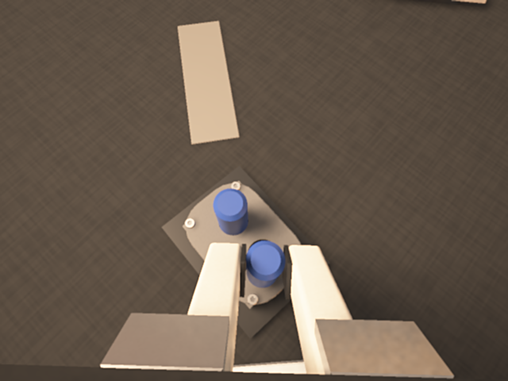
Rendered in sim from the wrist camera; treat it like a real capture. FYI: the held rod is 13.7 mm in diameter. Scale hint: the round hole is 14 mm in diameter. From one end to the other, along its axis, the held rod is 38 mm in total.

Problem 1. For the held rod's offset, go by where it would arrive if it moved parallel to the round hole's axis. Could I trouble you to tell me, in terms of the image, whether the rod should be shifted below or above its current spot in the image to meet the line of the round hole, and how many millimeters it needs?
Above, 7.6 mm
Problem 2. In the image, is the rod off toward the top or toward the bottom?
Bottom
